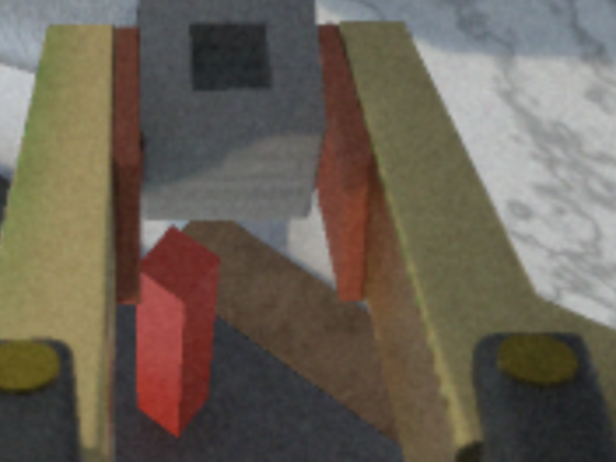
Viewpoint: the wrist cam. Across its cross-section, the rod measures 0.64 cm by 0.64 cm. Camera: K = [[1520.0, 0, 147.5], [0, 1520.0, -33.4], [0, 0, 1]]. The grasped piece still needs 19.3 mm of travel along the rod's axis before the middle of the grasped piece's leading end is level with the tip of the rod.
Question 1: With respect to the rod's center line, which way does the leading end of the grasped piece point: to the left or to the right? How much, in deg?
0 degrees
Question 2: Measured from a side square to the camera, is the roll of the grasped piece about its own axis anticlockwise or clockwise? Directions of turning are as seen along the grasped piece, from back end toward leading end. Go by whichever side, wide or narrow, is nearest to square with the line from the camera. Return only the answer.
Anticlockwise
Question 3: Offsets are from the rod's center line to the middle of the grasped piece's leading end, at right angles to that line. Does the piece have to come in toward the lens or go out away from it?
in
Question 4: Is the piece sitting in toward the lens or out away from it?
out
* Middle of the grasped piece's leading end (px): [222, 146]
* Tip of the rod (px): [177, 262]
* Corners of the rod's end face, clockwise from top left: [171, 224], [220, 257], [184, 303], [135, 268]
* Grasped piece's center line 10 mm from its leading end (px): [227, 93]
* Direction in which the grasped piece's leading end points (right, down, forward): [0.00, 0.58, 0.82]
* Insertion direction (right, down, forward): [0.00, 0.58, 0.82]
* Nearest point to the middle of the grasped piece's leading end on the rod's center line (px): [180, 177]
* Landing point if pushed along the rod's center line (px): [215, 234]
